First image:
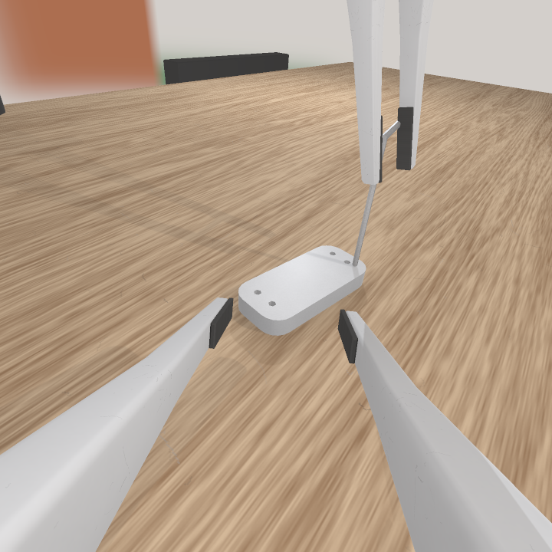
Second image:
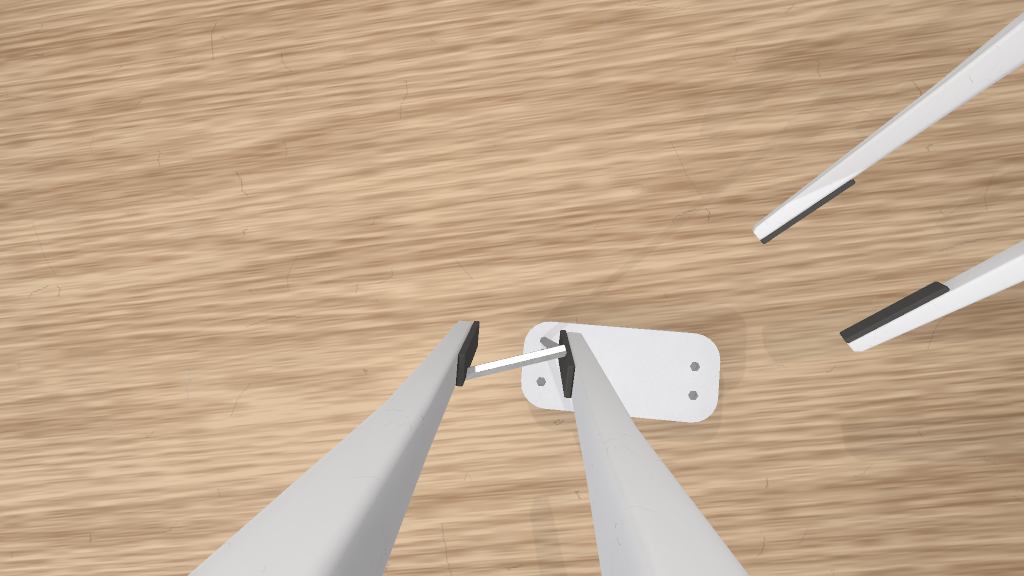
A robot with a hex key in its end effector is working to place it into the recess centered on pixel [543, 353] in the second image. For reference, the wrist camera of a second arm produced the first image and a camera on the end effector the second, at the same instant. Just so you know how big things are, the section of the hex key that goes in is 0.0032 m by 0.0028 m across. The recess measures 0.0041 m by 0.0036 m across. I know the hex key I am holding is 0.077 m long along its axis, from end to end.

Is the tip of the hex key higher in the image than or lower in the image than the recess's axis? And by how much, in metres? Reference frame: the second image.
0.005 m higher
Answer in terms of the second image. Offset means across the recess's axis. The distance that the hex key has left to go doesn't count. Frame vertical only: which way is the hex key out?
Toward the top
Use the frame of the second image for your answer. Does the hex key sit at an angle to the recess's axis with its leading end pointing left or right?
Left
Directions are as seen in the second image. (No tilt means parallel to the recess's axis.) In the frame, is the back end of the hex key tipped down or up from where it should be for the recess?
up
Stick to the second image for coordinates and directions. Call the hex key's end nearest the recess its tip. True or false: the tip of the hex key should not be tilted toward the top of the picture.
False
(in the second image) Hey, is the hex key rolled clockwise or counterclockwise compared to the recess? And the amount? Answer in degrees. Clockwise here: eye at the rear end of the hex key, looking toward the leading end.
Can't tell exactly from this view: probably between 3° clockwise and 27° counterclockwise. A closer look or another angle would help.
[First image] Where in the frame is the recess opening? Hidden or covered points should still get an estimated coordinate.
(347, 262)
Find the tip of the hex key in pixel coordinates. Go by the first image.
(354, 265)
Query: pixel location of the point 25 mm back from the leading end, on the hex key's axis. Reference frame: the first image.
(362, 229)
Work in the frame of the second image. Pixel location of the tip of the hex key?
(543, 340)
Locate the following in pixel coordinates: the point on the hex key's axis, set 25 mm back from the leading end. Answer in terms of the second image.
(547, 343)
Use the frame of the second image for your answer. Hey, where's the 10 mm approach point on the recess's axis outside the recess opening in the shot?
(543, 355)
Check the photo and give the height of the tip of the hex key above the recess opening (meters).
0.001
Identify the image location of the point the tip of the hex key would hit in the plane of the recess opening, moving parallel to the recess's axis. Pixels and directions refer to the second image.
(543, 340)
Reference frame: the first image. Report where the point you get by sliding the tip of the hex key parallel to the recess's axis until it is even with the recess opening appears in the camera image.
(354, 265)
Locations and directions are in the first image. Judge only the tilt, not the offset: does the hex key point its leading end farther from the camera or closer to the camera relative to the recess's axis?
Farther
